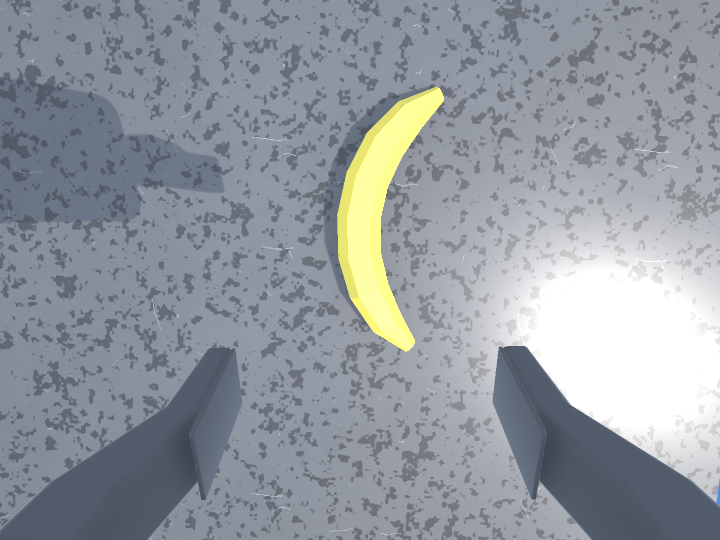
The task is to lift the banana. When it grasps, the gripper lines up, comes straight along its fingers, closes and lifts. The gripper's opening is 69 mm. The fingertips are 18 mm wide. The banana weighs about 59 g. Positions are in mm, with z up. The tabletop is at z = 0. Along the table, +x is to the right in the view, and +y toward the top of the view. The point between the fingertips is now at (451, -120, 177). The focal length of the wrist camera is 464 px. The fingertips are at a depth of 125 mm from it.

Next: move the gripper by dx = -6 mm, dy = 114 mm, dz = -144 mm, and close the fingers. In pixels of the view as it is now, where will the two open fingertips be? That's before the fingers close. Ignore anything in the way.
(292, 84) and (418, 83)

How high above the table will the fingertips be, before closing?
33 mm

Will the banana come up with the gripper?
No

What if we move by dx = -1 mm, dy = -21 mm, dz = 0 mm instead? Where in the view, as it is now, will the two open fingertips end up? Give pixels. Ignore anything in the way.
(236, 448) and (487, 447)

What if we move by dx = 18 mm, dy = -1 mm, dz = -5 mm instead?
(307, 373) and (554, 372)
